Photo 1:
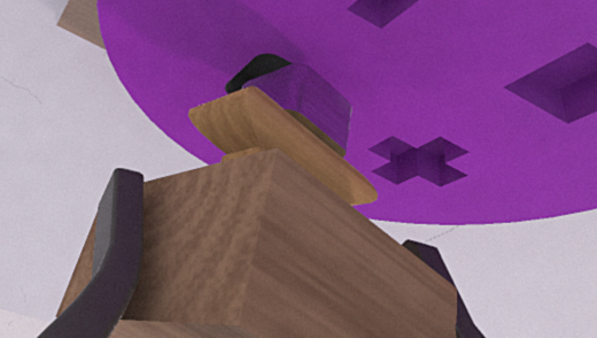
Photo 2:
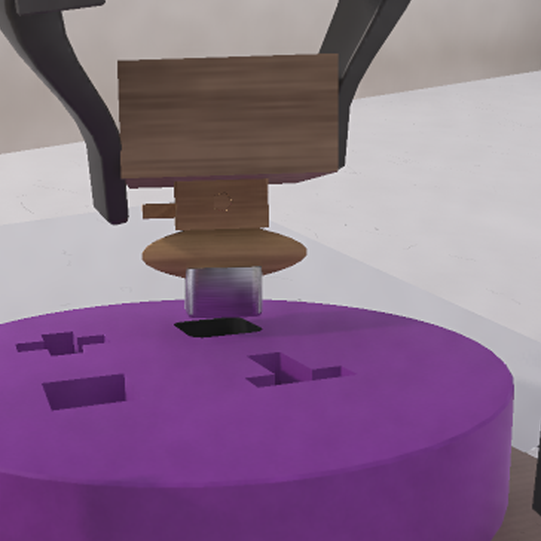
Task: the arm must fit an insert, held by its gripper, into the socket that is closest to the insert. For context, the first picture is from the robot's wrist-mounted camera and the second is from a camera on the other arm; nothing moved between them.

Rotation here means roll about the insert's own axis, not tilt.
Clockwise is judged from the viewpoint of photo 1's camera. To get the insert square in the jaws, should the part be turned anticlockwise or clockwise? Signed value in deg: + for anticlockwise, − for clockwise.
20
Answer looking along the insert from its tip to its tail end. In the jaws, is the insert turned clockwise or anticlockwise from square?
anticlockwise
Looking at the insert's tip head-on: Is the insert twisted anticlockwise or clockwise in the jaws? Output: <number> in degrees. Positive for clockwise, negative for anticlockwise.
-20
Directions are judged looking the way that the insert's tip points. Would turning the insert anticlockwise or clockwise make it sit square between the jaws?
anticlockwise
